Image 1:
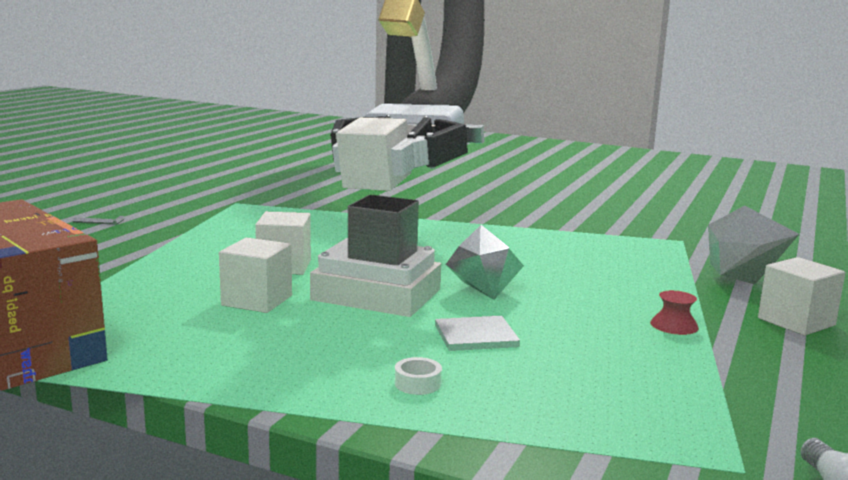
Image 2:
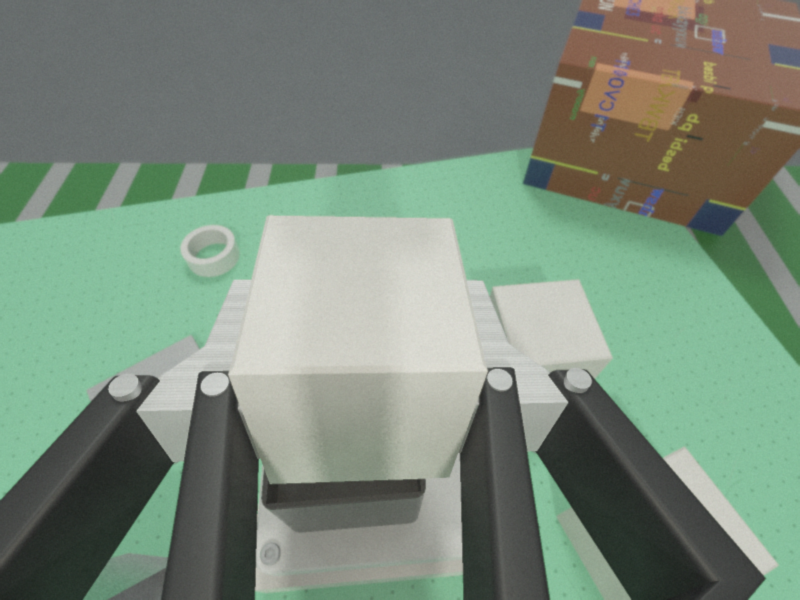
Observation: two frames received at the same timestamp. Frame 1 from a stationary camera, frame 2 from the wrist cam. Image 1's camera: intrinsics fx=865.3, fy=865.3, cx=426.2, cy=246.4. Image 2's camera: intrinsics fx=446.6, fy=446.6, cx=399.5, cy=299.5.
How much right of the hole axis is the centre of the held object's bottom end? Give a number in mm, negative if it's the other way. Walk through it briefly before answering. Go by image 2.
Leading end at (361,403), hole at (343,422)
Gap along the axis ≈ 16.8 mm
Pushed straight in, it lands at (364,425)
Its miss has a component of 19.6 px right
Scale that way ≈ 3.5 px/mm
Offset = 19.6 / 3.5 = 5.6 mm
Answer: 5.6

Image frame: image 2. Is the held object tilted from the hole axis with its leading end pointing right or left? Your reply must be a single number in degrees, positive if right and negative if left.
-5

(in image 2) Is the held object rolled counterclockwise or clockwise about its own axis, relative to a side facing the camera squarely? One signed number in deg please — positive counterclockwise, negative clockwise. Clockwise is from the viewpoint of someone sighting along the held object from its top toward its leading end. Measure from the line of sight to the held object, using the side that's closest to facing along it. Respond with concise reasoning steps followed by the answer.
Across its leading end, its midline runs from (284,404) to (435,401)
Square to the camera, that would run from (284,404) to (435,401)
So it's rolled about 0°
Answer: 0

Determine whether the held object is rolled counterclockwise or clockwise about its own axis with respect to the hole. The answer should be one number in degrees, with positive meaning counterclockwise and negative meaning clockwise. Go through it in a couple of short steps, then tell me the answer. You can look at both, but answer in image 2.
Across its leading end, its midline runs from (284,404) to (435,401)
Matched to the hole, that would run from (284,406) to (435,400)
So it's rolled about 1° clockwise
Answer: -1

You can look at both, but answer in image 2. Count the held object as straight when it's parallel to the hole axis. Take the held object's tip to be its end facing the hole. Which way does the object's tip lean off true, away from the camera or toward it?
Toward

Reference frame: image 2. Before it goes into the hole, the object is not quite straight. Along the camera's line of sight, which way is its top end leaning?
Away from the camera

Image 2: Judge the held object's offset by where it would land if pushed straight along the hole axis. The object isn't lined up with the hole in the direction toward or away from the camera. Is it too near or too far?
Too near

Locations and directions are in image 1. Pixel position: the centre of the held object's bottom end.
(377,180)

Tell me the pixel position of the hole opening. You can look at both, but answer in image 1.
(383,203)

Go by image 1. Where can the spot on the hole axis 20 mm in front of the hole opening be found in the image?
(384,177)

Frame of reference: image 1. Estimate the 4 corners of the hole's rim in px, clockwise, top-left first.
(348,206), (370,194), (417,200), (398,212)

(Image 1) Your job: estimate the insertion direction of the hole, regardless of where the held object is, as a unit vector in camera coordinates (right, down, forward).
[-0.03, 0.95, 0.30]

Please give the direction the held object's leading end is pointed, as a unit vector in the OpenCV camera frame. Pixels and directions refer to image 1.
[0.08, 0.91, 0.41]

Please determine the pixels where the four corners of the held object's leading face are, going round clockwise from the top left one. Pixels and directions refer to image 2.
(292,344), (428,343), (445,475), (274,481)

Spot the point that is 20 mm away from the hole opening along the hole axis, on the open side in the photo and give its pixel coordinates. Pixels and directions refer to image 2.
(336,394)

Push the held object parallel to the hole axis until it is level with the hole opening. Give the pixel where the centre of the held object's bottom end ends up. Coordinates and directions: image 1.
(377,201)

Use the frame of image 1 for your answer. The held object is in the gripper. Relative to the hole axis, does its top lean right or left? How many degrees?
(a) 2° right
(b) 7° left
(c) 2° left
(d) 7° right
b

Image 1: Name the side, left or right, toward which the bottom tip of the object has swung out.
right
